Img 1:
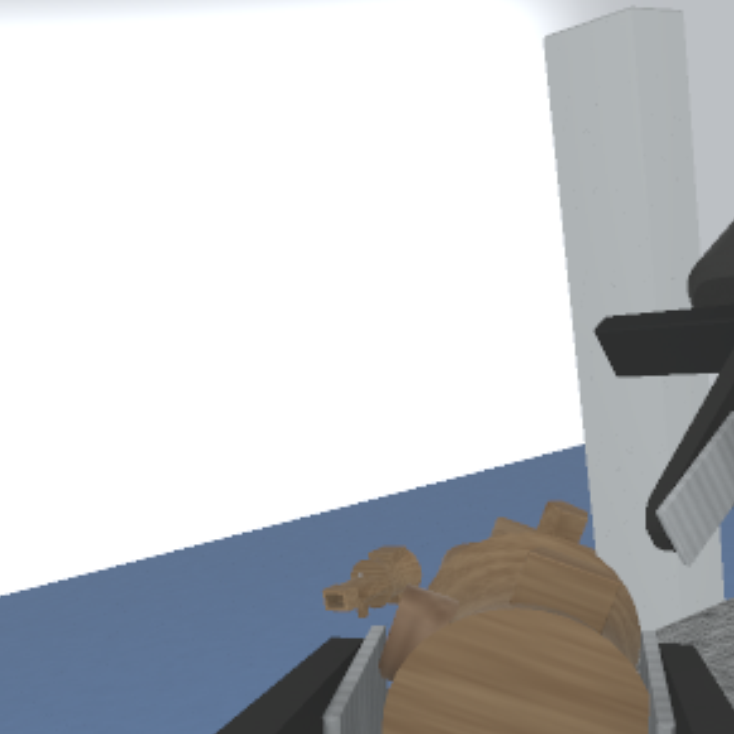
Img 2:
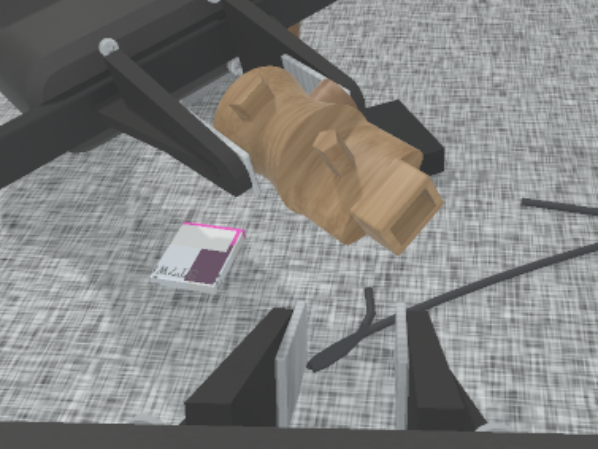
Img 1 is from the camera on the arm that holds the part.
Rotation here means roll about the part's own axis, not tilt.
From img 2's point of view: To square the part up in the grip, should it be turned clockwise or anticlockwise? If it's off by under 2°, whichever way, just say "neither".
clockwise
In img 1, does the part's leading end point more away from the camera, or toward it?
away
